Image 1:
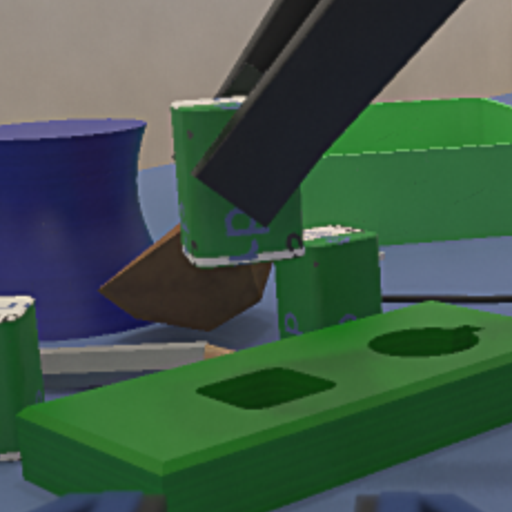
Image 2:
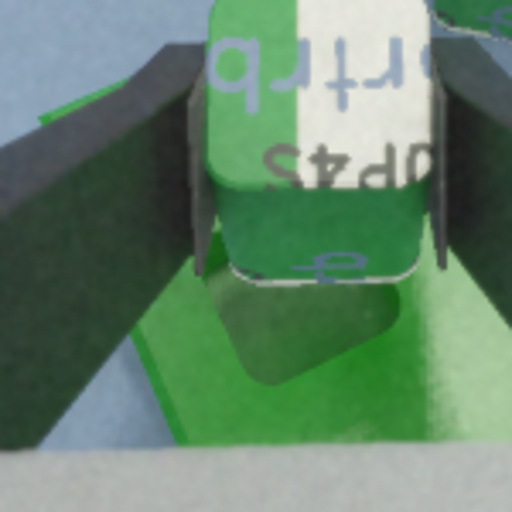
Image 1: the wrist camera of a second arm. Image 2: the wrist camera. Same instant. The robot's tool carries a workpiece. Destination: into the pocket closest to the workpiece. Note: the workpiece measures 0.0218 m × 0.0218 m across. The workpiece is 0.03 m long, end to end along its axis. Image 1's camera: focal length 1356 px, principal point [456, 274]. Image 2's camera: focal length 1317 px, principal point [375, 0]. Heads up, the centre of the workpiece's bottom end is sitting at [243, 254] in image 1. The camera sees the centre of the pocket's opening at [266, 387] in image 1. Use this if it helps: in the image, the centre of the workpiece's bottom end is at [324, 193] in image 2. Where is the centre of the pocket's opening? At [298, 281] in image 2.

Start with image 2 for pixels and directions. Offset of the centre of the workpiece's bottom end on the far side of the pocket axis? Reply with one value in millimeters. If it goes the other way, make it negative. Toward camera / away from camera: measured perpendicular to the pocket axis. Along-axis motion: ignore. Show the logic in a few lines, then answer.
Image 2: leading end at [324, 193], pocket at [298, 281]
Image 1: leading end at [243, 254], pocket at [266, 387]
Let g be the gap along the axis, d the offset away from image 2's camera, and s the offset to the right in image 2
s ≈ 4.2 mm
In image 2 it looks 9.5 mm out along the axis: 0.3 g + 0.95 d - 0.04 s = 9.5
In image 1 it looks 26.8 mm out along the axis: 0.96 g - 0.07 d + 0.28 s = 26.8
Solving: g = 26.8 mm, d = 1.7 mm
Answer: 1.7
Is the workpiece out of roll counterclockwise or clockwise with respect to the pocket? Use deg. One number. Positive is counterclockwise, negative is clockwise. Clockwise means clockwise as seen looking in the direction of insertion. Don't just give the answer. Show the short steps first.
Across its leading end, its midline runs from [234, 195] to [413, 191]
Matched to the pocket, that would run from [242, 232] to [403, 155]
So it's rolled about 26° clockwise
Answer: -26
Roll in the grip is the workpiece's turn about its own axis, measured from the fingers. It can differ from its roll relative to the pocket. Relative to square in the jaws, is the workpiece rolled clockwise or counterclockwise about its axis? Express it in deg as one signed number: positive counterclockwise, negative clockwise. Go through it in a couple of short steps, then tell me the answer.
Across its leading end, its midline runs from [234, 195] to [413, 191]
Square in the fingers, that would run from [234, 195] to [413, 191]
So it's rolled about 0°
Answer: 0
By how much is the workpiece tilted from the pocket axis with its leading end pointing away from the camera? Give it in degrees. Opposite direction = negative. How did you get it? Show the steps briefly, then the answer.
If it were straight, the workpiece would be seen about 21° from end-on
It's seen about 21° from end-on
Its top leans 21 - 21 = 0°
Answer: 0
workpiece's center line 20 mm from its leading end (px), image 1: [235, 154]
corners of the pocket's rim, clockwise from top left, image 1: [186, 390], [276, 365], [345, 384], [254, 412]
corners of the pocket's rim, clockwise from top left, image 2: [186, 245], [336, 174], [412, 317], [256, 397]
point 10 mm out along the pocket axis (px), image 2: [295, 256]
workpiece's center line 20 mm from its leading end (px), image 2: [320, 122]
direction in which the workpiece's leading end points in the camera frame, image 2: [-0.01, 0.49, 0.87]
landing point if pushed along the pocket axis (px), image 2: [328, 266]
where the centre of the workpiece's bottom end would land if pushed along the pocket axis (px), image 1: [252, 383]
